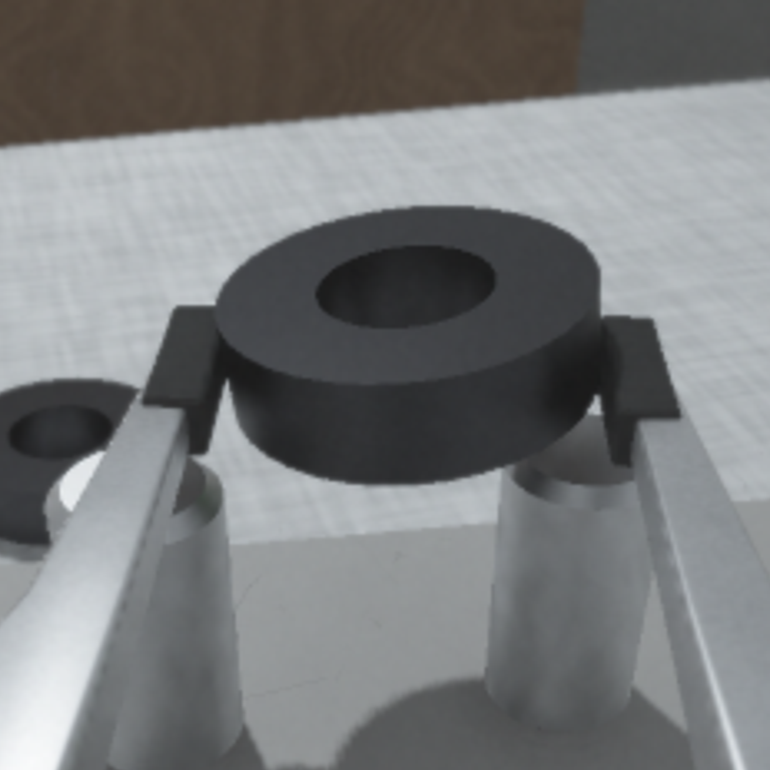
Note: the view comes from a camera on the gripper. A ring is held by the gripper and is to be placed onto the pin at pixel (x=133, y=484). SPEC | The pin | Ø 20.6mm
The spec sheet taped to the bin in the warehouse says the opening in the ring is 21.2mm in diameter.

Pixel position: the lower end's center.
(415, 383)
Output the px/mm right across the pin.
8.8
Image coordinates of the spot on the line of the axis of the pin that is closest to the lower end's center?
(128, 447)
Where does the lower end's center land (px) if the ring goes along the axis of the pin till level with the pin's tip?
(414, 418)
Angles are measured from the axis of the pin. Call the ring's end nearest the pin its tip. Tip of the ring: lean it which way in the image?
Left
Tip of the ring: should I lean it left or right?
Left.
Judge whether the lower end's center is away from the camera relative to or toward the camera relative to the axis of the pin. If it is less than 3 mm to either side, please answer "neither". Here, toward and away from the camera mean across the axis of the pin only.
Away
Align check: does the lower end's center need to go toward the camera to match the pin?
Yes
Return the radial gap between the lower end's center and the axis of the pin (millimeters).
36.2 mm
